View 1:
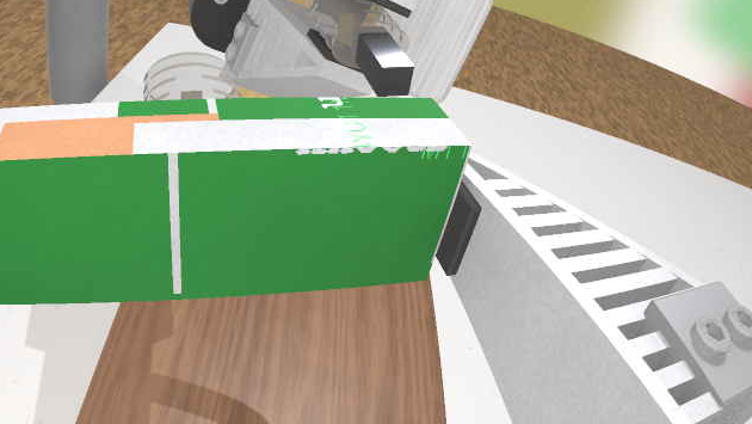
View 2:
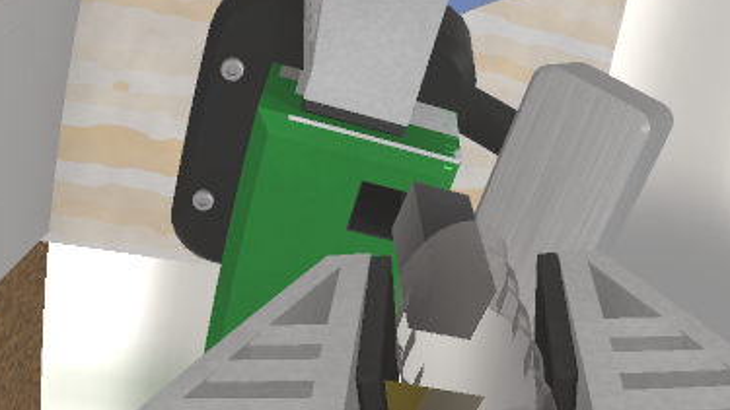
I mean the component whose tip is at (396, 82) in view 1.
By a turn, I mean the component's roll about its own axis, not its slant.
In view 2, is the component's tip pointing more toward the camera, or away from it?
Away

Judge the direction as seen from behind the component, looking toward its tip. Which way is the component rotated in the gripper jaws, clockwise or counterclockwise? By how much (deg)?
Clockwise, 24°

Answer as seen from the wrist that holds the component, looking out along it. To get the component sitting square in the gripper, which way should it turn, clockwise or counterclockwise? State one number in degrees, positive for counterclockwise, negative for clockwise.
24
